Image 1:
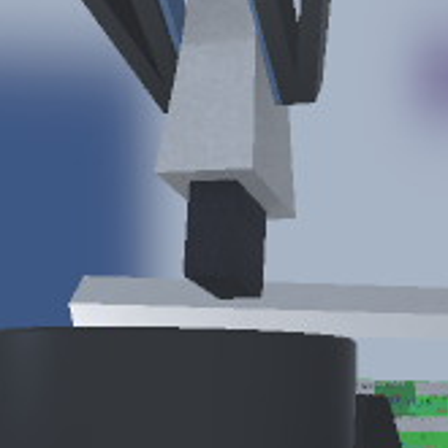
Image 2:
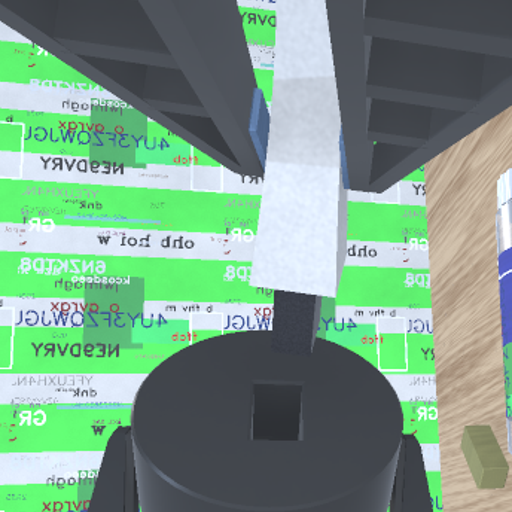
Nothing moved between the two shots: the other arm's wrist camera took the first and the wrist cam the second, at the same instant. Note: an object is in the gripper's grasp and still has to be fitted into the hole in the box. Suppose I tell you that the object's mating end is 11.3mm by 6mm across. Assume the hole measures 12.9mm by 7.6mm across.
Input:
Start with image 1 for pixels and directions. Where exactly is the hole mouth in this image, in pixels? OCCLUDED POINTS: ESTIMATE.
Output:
[183, 338]
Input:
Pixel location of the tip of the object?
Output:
[224, 288]
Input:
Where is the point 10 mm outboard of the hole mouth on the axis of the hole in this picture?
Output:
[184, 251]
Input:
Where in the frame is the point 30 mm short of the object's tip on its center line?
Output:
[237, 69]
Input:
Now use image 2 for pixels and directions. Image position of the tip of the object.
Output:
[296, 338]
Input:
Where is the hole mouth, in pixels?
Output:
[277, 409]
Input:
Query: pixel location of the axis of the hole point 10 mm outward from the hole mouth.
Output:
[280, 358]
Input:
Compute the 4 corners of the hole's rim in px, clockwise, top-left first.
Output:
[254, 381], [302, 383], [302, 438], [250, 437]
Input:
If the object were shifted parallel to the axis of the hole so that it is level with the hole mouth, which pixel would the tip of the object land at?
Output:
[294, 371]
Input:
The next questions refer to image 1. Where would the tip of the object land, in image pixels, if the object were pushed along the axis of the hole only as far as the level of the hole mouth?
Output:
[223, 342]
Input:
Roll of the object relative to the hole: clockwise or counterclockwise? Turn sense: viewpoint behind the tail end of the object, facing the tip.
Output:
Clockwise
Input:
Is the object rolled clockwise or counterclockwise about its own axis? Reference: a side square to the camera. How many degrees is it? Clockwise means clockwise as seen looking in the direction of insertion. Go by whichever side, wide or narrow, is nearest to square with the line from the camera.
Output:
Clockwise, 22°
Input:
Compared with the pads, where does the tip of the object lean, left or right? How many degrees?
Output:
Left, 1°
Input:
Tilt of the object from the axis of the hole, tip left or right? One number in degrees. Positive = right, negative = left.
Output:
-3
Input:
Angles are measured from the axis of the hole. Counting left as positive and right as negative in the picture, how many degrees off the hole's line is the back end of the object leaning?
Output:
-3°
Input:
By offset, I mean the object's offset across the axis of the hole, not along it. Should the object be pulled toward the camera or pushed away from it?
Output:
pulled
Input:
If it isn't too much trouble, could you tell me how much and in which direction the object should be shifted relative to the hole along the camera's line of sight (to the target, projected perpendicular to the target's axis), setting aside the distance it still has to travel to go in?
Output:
8.4 mm toward the camera
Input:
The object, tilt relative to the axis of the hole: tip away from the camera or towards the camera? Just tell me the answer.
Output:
Towards
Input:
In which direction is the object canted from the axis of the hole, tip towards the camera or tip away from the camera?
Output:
Towards
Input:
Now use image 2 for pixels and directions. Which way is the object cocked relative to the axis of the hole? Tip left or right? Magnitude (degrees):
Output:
Left, 1°
